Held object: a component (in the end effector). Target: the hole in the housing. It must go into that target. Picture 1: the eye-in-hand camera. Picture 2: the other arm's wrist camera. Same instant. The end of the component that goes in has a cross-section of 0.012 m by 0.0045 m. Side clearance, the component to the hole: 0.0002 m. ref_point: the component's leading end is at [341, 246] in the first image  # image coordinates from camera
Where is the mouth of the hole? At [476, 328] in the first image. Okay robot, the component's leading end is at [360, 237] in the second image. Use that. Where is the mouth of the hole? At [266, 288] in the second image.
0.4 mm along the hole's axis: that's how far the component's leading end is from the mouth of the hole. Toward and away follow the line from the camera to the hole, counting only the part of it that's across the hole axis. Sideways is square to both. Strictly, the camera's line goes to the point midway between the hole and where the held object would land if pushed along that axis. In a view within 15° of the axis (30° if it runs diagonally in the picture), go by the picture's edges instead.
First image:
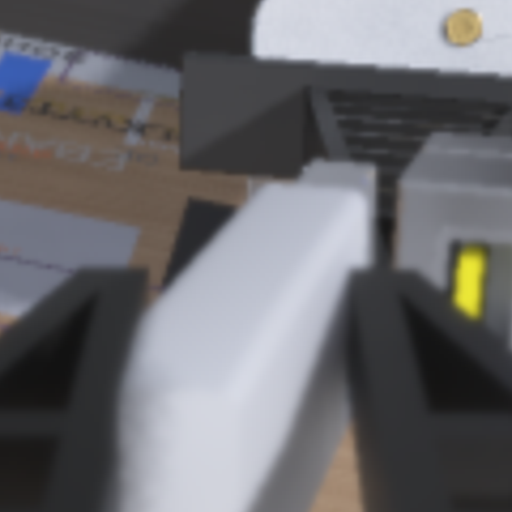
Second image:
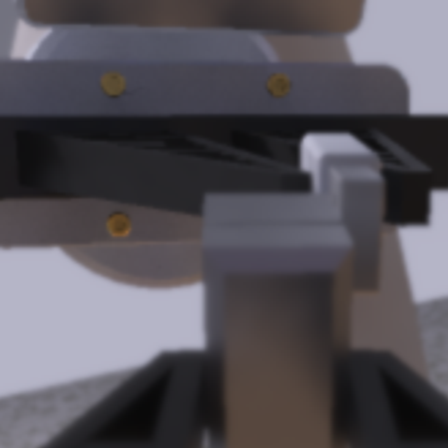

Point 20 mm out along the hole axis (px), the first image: [448, 419]
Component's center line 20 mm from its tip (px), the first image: [282, 339]
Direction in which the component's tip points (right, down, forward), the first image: [0.22, -0.35, 0.91]
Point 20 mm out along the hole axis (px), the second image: [259, 242]
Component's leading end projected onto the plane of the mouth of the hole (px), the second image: [361, 238]
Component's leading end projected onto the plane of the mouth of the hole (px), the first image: [342, 245]

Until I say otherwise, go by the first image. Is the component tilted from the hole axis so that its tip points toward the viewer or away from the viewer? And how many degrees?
3 degrees toward

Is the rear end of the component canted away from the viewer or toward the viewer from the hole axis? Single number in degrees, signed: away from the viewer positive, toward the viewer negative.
3

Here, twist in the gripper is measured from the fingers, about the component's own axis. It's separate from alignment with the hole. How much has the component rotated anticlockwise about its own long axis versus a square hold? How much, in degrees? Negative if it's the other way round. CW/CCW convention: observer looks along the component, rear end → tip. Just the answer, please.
-1

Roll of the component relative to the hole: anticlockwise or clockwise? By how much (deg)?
1 degree anticlockwise

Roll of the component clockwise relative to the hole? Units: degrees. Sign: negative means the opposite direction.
-1

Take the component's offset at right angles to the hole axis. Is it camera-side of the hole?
Yes.

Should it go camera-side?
No.

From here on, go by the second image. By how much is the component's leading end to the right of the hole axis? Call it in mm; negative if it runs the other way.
10.8
